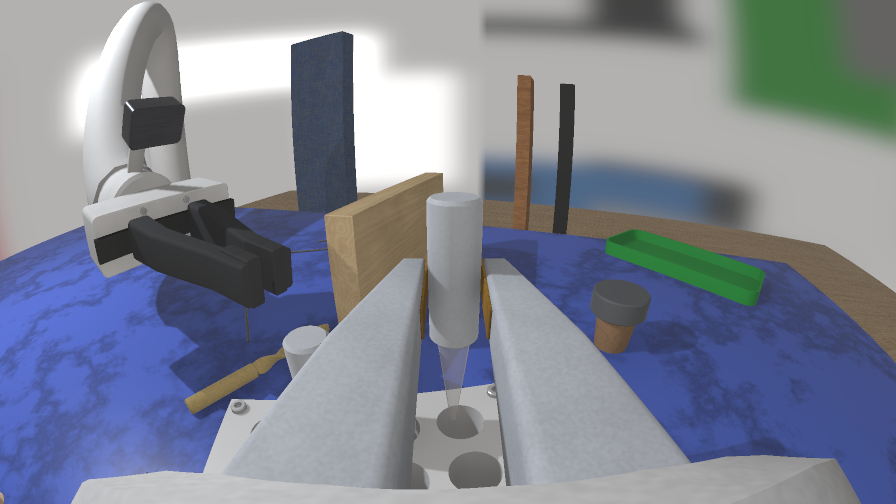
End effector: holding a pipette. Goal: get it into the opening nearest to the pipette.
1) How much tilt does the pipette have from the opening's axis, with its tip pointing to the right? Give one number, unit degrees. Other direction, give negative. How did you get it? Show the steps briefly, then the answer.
Tip at [452, 418]
50 mm back along its center line: [454, 293]
If it were straight, that would be at [454, 293]
The difference has a component of 0.1 px to the left
At about 3.61 px/mm, that's 0.1 / 3.61 = 0.0 mm
Its top leans asin(0.0 / 50) = 0° that way
Final answer: 0

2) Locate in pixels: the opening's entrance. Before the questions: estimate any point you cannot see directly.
[460, 421]

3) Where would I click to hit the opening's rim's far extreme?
[460, 405]

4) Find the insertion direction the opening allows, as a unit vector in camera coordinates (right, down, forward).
[0.00, 0.94, 0.35]

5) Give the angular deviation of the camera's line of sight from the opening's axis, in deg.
42 degrees

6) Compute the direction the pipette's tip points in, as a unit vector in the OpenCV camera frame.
[0.00, 0.94, 0.35]

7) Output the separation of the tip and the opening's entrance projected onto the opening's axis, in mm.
2.0 mm

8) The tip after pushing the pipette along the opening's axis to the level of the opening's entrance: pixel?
[452, 421]

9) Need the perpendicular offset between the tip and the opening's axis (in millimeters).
2.6 mm
